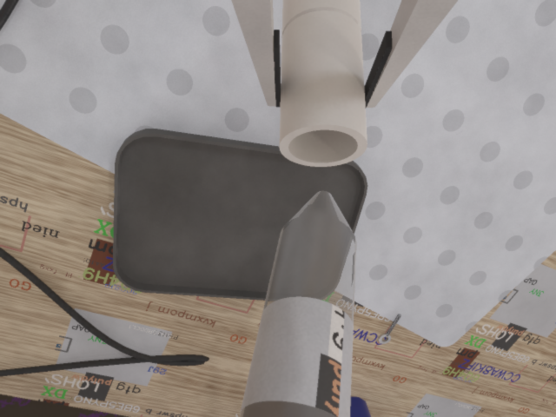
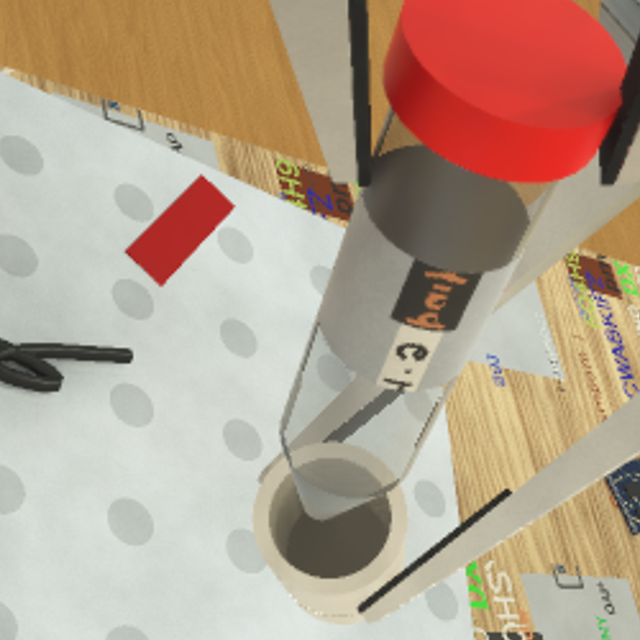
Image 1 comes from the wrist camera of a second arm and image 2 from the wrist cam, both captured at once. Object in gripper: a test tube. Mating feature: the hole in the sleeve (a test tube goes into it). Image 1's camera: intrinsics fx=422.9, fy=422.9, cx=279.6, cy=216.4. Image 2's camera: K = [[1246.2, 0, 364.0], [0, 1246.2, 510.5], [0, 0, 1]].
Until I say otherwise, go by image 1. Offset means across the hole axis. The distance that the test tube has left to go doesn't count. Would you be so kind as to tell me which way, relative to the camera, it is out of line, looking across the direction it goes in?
Away from the camera
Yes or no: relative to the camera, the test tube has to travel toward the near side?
Yes
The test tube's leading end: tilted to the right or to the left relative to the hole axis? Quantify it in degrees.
right, 5 degrees
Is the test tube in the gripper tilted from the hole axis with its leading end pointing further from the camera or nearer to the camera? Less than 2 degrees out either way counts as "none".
further
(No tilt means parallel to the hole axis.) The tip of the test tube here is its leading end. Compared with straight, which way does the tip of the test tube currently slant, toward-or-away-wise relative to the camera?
Away from the camera
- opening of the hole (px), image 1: (322, 147)
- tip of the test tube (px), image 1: (323, 197)
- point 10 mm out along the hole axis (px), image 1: (323, 173)
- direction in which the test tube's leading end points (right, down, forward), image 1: [0.16, -0.68, 0.71]
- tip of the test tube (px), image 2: (319, 506)
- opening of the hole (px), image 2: (330, 517)
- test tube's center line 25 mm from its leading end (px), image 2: (353, 426)
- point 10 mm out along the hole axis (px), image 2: (327, 508)
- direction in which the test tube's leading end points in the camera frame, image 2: [-0.26, 0.53, 0.81]
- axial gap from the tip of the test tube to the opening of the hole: 18.2 mm
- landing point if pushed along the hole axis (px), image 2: (324, 522)
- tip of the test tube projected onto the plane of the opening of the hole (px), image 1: (322, 149)
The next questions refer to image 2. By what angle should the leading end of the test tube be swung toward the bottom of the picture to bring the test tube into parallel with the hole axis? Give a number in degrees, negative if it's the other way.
-23
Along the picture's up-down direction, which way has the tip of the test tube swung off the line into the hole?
Downward
